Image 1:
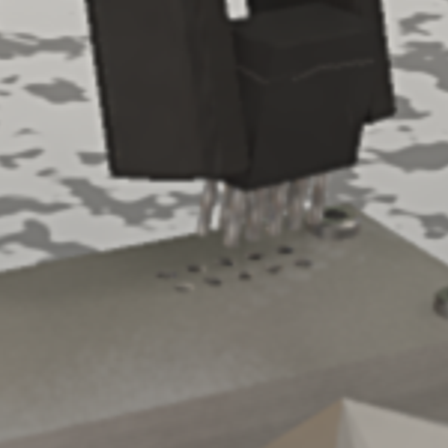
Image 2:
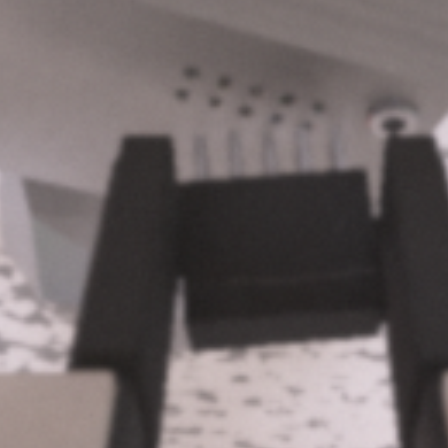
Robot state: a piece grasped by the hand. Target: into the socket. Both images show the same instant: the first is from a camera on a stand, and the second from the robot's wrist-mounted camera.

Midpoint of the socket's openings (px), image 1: (234,268)
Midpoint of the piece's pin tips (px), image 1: (258,227)
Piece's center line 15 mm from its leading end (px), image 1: (286,84)
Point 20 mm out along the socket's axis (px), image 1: (244,80)
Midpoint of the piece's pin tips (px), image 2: (267,142)
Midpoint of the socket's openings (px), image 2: (251,102)
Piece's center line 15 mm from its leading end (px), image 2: (280,270)
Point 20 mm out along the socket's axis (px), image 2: (238,265)
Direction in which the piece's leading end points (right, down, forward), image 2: [-0.09, -0.87, 0.48]
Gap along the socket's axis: 4 mm
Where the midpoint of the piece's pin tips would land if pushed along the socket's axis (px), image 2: (269,110)
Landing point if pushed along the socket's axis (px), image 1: (256,266)

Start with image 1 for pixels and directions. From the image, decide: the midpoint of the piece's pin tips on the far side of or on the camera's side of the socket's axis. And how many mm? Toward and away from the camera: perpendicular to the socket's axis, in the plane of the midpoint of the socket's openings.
1 mm to the far side

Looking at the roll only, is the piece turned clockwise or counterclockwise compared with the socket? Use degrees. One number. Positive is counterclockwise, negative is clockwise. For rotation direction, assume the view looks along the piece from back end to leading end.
20

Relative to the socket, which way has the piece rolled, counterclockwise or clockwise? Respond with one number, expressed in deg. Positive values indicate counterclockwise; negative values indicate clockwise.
20

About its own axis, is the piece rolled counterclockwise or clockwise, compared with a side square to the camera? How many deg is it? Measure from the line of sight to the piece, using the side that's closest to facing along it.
34° clockwise

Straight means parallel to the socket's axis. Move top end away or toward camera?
toward

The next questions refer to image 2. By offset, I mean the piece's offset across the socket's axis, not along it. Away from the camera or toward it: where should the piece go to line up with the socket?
Toward it

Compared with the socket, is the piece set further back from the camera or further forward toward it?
Further back

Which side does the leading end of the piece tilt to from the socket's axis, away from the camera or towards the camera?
Towards

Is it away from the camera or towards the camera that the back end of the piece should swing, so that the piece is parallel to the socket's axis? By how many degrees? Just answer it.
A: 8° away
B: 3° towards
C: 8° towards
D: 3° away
B
